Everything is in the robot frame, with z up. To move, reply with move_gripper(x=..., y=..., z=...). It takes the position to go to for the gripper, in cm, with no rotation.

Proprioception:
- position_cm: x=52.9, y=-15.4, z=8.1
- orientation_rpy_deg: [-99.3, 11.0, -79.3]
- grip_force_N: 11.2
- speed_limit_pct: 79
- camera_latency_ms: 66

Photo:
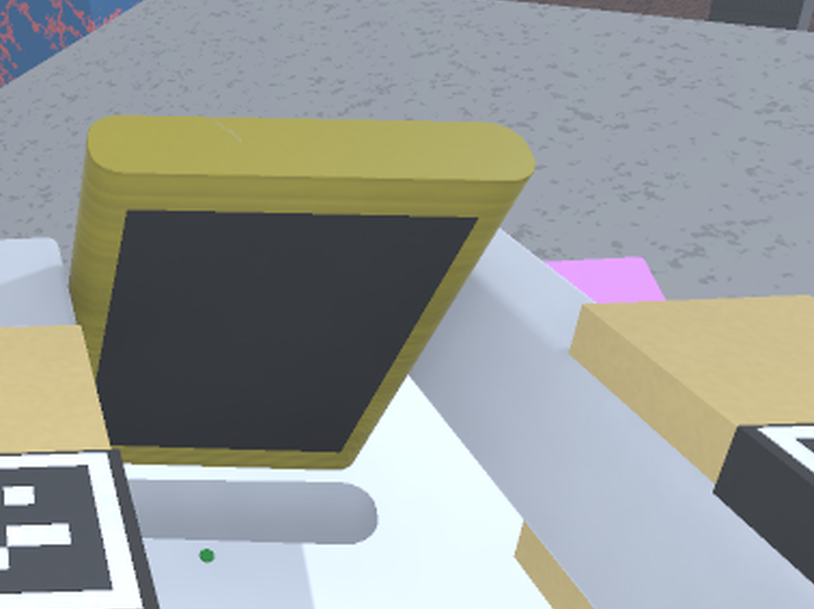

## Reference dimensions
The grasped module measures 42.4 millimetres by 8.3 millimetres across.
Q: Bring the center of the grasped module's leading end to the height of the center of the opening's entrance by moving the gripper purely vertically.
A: move_gripper(x=52.9, y=-15.4, z=6.9)
